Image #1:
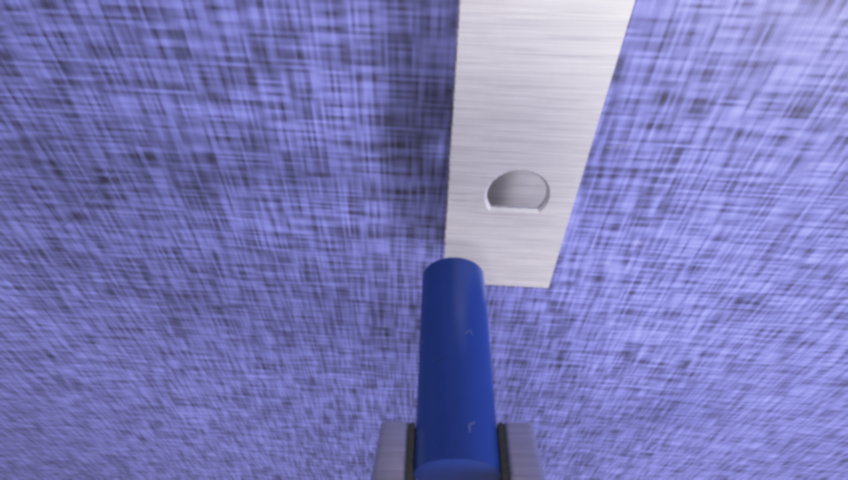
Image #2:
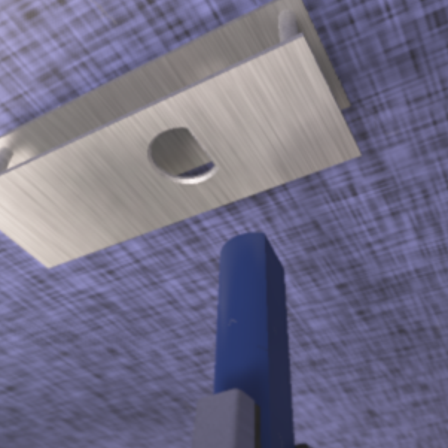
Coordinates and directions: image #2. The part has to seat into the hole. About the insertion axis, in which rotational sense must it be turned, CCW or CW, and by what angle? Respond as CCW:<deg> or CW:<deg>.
CCW:6
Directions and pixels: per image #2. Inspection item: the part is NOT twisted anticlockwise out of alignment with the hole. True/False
True
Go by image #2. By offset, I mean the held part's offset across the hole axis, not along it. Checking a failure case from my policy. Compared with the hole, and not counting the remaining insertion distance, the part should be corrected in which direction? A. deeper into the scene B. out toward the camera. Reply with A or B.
B
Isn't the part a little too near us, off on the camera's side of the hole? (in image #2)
No
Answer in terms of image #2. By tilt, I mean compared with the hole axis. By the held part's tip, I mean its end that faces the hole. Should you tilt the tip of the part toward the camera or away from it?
toward
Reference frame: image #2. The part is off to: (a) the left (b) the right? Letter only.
b
